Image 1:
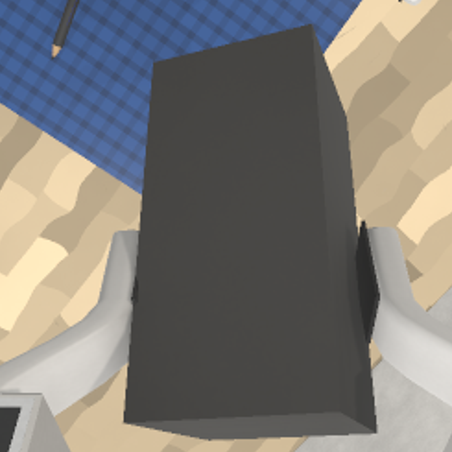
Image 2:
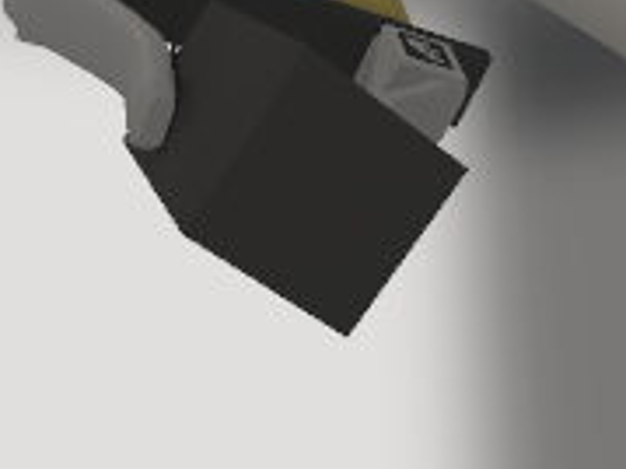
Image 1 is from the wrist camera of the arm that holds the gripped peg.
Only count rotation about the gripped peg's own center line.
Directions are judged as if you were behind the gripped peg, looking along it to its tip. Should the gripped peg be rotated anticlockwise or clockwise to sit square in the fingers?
Clockwise
